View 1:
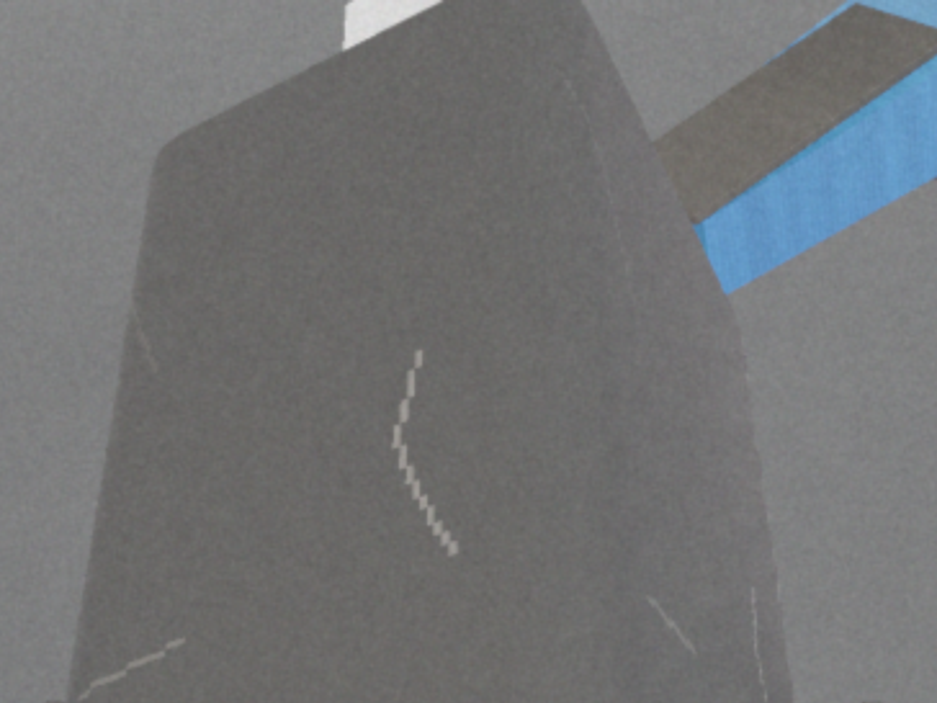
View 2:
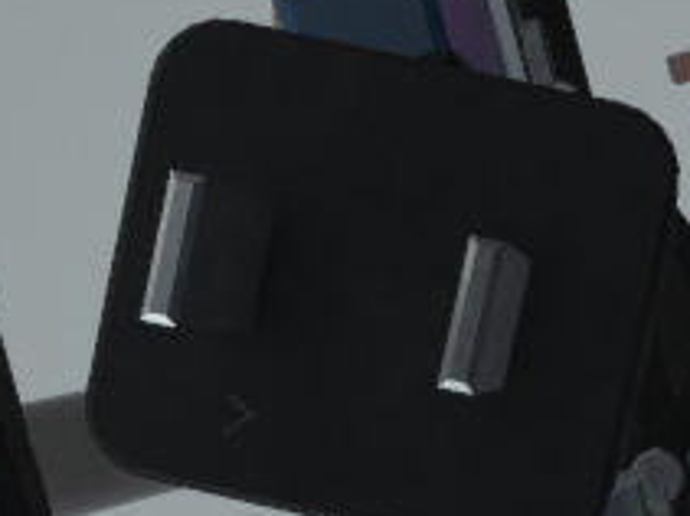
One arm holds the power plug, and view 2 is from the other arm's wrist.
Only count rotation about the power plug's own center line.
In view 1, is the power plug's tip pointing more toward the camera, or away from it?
away
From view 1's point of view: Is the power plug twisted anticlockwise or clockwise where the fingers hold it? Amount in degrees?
anticlockwise, 28°
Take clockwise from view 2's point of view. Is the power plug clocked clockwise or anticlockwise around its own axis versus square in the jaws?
clockwise
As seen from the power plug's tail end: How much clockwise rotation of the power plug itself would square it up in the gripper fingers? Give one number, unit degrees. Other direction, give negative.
+28
